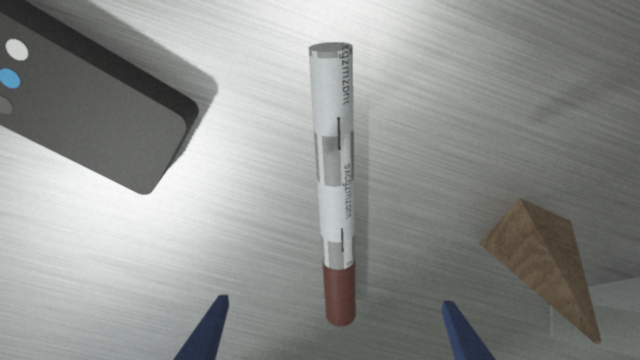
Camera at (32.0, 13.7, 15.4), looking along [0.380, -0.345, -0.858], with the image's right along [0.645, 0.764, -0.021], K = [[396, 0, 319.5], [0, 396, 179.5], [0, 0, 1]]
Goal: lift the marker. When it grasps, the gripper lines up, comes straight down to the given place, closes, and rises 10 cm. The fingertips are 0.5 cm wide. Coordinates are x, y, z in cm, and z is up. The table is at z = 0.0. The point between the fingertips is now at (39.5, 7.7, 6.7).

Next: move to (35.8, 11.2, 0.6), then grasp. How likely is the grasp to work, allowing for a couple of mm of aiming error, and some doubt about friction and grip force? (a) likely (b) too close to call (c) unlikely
a

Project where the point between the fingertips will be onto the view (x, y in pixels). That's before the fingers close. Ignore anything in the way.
(343, 83)

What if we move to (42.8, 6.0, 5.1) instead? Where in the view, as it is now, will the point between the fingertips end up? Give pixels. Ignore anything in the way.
(352, 334)

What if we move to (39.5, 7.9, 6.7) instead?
(338, 300)
